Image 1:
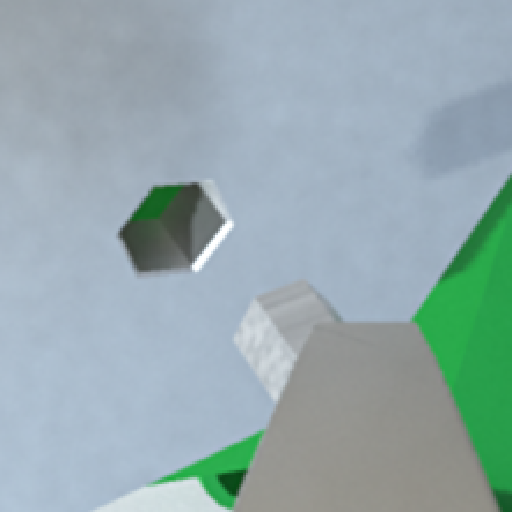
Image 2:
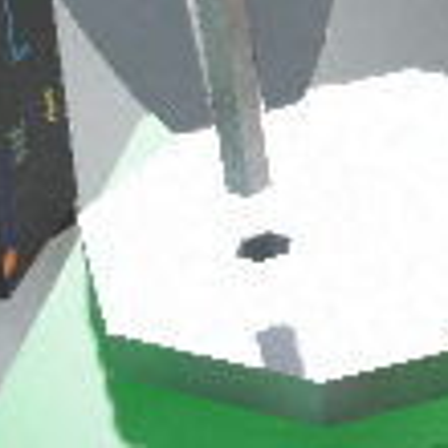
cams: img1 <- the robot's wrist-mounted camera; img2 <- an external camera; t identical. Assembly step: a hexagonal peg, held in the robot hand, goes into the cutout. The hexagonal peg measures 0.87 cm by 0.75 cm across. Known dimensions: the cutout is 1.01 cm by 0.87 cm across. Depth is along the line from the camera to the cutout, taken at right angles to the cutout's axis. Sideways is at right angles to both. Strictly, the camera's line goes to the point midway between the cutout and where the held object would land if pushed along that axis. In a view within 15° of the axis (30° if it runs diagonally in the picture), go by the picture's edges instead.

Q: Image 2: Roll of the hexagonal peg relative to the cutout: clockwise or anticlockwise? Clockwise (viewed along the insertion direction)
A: anticlockwise
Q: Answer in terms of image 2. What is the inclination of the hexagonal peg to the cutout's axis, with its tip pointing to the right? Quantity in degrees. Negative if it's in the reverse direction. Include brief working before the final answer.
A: Tip at (248, 185)
30 mm back along its center line: (222, 15)
If it were straight, that would be at (229, 15)
The difference has a component of 6.7 px to the left
At about 6.3 px/mm, that's 6.7 / 6.3 = 1.1 mm
Its back end leans asin(1.1 / 30) = 2° that way, so its tip points to the right
=> 2
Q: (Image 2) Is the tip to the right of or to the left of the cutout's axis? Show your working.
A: Tip at (248, 185), cutout at (263, 246)
Gap along the axis ≈ 13.2 mm
Pushed straight in, it lands at (256, 258)
Its miss has a component of 8.3 px to the left
Scale that way ≈ 6.13 px/mm
Offset = 8.3 / 6.13 = 1.4 mm
=> left
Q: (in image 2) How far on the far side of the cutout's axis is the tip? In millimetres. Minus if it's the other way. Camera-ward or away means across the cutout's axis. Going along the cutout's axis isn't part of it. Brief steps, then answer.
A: Image 2: tip at (248, 185), cutout at (263, 246)
Image 1: tip at (282, 321), cutout at (175, 229)
Let g be the gap along the axis, d the offset away from image 2's camera, and s the offset to the right in image 2
s ≈ -1.4 mm
In image 2 it looks 9.9 mm out along the axis: 0.88 g + 0.48 d = 9.9
In image 1 it looks 2.6 mm across the axis (right is positive): -0.92 d + 0.39 s = 2.6
Solving: g = 13.1 mm, d = -3.4 mm
=> -3.4
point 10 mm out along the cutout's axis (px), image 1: (225, 298)
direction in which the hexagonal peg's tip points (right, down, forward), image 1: [-0.46, -0.65, 0.60]
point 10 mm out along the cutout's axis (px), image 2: (257, 191)
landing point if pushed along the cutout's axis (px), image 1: (214, 230)
